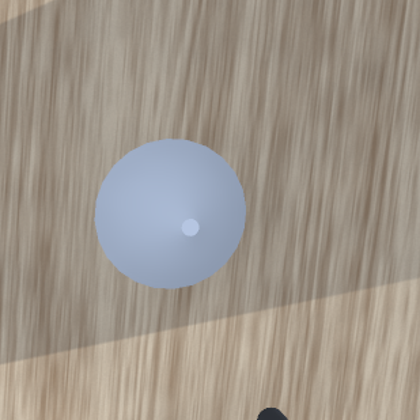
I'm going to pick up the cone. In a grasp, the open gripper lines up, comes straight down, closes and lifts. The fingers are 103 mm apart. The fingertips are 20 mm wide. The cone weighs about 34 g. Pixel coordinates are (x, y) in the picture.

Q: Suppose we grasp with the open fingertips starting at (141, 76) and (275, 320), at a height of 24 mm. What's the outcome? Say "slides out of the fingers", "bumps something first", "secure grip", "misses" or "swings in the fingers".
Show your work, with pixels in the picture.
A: Way in: clear.
The fingers overlap it by 12 mm from their tips.
They meet a corner or a slope.
That's too steep for friction to hold.
Answer: slides out of the fingers
